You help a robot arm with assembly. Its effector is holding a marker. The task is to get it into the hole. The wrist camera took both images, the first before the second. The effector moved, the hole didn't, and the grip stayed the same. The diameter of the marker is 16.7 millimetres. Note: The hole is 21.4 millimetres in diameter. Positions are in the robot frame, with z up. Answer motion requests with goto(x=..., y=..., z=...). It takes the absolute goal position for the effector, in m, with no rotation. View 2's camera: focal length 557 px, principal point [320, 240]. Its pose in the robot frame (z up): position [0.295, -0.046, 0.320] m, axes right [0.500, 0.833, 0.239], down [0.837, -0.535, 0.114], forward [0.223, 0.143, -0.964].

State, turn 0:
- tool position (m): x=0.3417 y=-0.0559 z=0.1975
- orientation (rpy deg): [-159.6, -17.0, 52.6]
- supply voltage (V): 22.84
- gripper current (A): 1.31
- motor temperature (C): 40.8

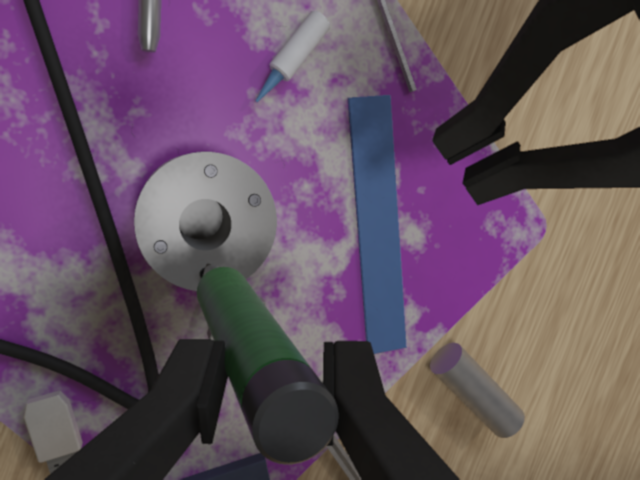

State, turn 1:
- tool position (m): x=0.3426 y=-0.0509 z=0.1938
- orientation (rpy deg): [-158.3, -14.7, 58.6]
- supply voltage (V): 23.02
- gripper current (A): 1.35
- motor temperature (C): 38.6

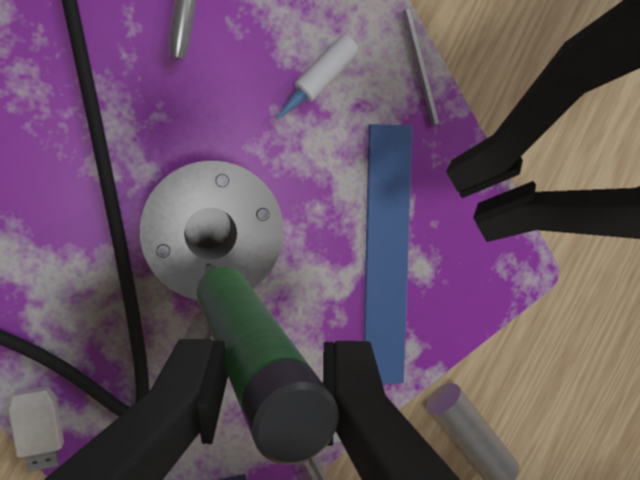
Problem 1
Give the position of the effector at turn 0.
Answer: x=0.3417 y=-0.0559 z=0.1975

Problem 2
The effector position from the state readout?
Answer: x=0.3426 y=-0.0509 z=0.1938

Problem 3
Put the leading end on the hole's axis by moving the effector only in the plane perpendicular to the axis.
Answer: goto(x=0.3345, y=-0.0436, z=0.1938)

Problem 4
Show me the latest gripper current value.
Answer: 1.35 A
